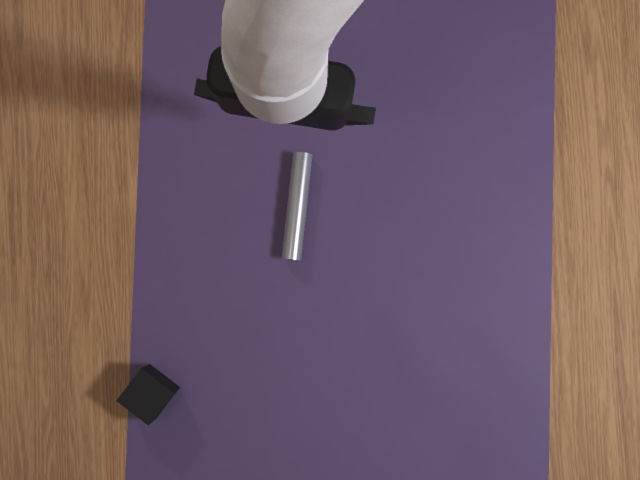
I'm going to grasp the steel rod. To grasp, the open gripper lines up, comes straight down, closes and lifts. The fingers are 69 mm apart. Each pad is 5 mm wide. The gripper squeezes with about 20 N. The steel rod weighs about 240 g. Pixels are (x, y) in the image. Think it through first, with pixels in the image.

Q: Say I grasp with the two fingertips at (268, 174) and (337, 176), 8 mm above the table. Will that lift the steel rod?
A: Way in: clear.
The fingers overlap it by 11 mm from their tips.
Width at the pads: 19 mm
Once gripped, the pads press on it about 5° from head-on.
Weight: about 240 g
Center of mass: (297, 206), 31 mm horizontally from the middle of where it's gripped
The pads can hold that.
Answer: Yes
